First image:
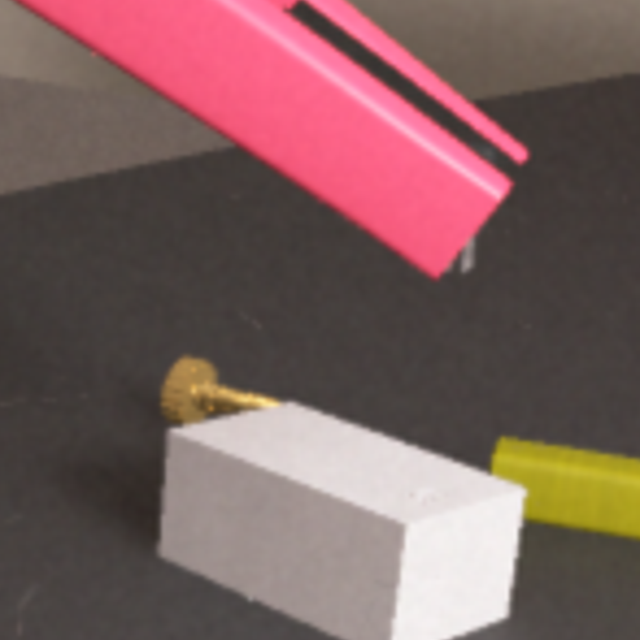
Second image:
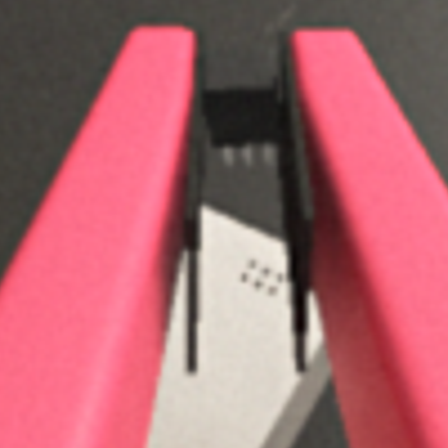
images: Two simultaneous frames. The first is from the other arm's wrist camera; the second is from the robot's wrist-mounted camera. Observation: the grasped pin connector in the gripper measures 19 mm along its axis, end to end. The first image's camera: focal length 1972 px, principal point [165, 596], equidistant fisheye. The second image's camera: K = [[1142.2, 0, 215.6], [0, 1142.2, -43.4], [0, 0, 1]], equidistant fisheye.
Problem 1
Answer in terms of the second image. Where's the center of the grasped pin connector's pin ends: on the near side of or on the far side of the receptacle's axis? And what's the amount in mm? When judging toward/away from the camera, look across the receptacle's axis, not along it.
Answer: Far side, 0.6 mm
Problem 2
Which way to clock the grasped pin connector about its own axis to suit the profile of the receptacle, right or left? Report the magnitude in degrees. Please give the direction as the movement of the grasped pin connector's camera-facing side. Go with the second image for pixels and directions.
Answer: Unclear from this view: probably between 38 degrees left and 9 degrees left. A closer look or another angle would help.
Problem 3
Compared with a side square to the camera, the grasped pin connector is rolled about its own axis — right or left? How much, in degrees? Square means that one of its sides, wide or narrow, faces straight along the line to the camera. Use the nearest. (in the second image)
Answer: Hard to tell from this view: probably between 27 degrees left and 5 degrees right. A closer look or another angle would help.
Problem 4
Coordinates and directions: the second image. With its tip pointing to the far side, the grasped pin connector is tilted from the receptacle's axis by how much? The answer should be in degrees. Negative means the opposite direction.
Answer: 0
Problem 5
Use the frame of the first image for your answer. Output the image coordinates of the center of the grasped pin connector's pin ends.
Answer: [458, 268]
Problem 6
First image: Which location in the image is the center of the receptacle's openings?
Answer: [426, 495]
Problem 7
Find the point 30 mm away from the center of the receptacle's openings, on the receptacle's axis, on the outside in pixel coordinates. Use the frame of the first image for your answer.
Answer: [448, 319]
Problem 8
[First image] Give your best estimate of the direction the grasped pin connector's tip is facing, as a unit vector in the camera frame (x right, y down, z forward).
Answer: [-0.07, 0.92, 0.39]
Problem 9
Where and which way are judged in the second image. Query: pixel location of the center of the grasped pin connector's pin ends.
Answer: [249, 152]
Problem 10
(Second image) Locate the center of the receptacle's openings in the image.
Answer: [261, 278]
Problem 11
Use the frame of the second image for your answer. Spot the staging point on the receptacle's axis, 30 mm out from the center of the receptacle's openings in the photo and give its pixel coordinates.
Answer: [248, 188]
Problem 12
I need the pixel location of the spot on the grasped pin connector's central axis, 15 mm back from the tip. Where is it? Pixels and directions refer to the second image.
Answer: [240, 89]
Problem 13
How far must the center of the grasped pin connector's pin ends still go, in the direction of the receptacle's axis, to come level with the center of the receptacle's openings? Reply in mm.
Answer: 38.7 mm
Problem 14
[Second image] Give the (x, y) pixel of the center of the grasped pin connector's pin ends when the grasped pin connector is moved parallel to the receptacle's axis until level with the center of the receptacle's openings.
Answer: [265, 274]
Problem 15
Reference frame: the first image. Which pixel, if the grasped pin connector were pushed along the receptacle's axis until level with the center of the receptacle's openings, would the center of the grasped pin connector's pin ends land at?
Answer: [430, 497]
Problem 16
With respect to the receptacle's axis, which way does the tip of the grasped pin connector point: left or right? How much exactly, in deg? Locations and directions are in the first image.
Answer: Unclear from this view: probably between 7 degrees left and 24 degrees right. A closer look or another angle would help.
